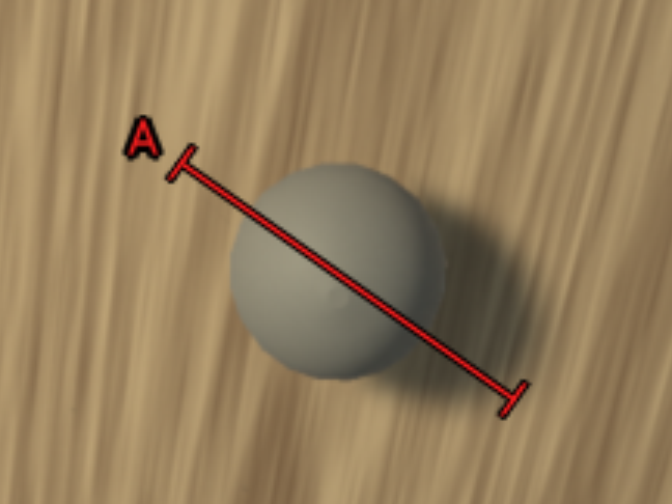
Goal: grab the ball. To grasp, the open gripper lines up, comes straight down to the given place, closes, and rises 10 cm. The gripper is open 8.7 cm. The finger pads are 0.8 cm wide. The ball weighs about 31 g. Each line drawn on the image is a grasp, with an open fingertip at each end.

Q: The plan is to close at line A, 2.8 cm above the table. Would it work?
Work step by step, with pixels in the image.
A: Open fingertips: (181, 163) and (513, 399)
Way in: clear.
The fingers overlap it by 1.8 cm from their tips.
Width at the pads: 4.4 cm
Once gripped, the pads press on it about 10° from head-on.
Weight: about 31 g
Center of mass: (337, 272), 0.1 cm horizontally from the middle of where it's gripped
The pads can hold that.
Answer: Yes.
